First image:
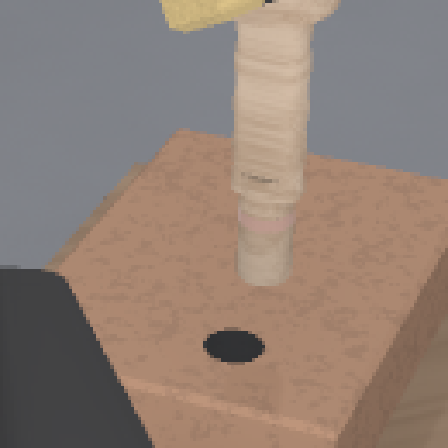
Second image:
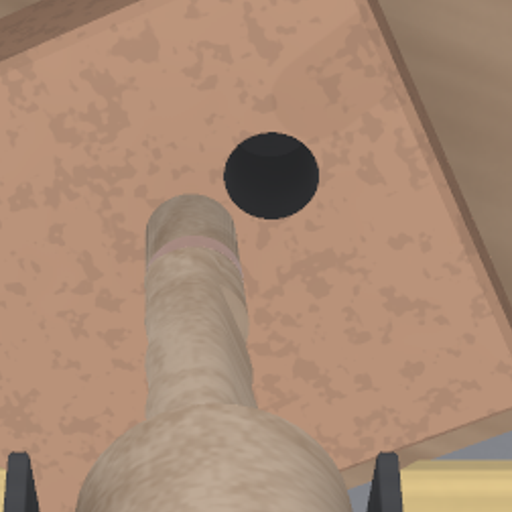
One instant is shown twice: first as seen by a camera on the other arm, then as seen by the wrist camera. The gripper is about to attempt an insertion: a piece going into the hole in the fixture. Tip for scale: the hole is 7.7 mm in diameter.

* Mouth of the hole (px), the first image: [234, 346]
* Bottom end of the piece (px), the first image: [263, 271]
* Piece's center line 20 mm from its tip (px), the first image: [269, 139]
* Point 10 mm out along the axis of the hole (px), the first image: [236, 279]
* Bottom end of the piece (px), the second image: [190, 234]
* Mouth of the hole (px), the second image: [271, 176]
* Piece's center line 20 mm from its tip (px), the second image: [199, 355]
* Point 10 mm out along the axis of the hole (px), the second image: [272, 230]
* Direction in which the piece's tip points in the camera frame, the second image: [-0.04, -0.35, 0.94]
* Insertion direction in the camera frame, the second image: [0.03, -0.40, 0.92]
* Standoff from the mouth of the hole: 8.0 mm
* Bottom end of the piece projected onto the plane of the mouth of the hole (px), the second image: [194, 190]
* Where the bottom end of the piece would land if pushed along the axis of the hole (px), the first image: [261, 323]
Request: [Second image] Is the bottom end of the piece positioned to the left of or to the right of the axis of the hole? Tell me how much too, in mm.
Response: 6.2 mm left
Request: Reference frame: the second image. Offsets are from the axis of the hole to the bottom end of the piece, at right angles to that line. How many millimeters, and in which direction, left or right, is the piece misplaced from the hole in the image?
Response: 6.2 mm, left
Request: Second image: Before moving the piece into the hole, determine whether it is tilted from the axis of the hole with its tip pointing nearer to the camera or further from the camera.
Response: Further
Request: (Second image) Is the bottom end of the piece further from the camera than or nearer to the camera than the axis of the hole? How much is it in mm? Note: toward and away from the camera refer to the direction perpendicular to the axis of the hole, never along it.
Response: 1.5 mm further
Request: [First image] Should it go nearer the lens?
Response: Yes
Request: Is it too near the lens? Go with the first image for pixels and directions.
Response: No
